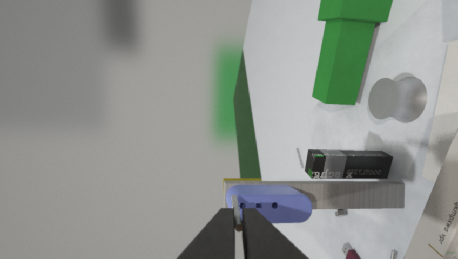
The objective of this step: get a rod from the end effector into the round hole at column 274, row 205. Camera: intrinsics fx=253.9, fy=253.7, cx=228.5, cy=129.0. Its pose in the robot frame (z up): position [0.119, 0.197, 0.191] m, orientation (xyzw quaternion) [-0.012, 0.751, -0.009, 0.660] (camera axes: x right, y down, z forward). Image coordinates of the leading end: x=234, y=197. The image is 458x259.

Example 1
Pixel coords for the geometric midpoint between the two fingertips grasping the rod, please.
x=237, y=221

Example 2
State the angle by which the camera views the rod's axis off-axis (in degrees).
21°

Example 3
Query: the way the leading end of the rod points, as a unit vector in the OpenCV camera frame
[-0.04, -0.11, 0.99]

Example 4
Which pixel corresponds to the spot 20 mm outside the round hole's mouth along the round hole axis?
x=284, y=215

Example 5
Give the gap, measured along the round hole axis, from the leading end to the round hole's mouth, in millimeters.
4 mm

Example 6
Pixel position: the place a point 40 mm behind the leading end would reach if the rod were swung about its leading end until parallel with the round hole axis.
x=245, y=218

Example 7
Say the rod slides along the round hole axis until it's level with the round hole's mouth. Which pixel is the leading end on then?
x=233, y=196

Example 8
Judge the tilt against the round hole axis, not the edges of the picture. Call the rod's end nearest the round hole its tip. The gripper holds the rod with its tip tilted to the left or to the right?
The tip is tilted to the right.

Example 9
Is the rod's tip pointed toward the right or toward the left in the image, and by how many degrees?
Toward the right, 5°

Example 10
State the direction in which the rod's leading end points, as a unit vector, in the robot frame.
[0.99, -0.10, -0.09]

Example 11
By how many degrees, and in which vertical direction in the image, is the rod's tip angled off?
6° up

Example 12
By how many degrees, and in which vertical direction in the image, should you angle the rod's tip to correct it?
6° down

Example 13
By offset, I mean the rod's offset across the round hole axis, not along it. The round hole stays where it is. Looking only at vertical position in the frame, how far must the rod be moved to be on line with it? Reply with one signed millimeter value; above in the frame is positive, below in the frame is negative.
-8 mm

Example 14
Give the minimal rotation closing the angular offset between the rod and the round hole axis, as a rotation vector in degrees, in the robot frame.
[0, -5, 6]
